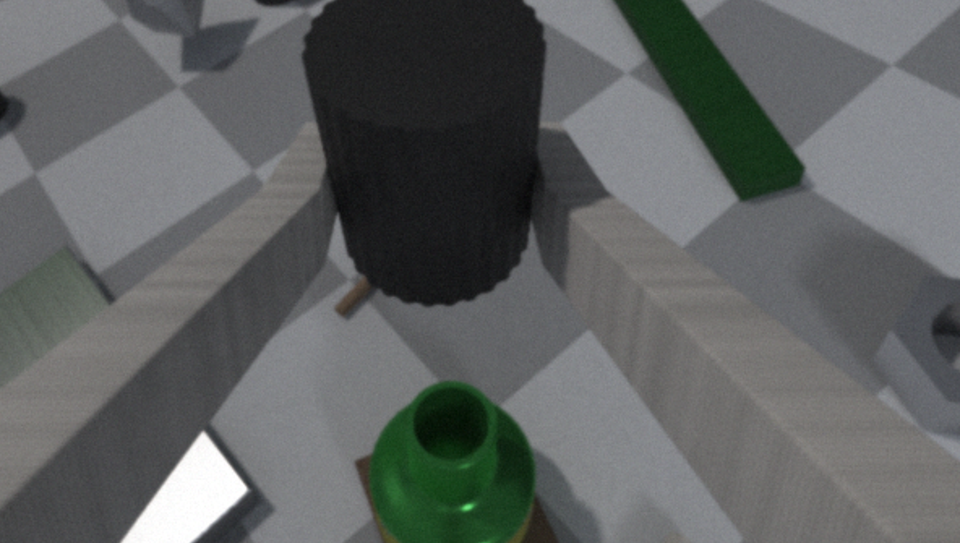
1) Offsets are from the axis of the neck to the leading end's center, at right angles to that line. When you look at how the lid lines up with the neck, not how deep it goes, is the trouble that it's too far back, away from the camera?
No
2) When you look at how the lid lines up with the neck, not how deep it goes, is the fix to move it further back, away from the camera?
Yes
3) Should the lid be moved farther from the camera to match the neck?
Yes
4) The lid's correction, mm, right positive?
1.1 mm
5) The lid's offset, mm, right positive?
-1.1 mm
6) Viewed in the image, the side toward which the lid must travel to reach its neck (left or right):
Right
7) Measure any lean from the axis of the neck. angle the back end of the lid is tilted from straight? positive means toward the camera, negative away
+3°
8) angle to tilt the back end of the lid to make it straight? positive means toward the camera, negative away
-3°
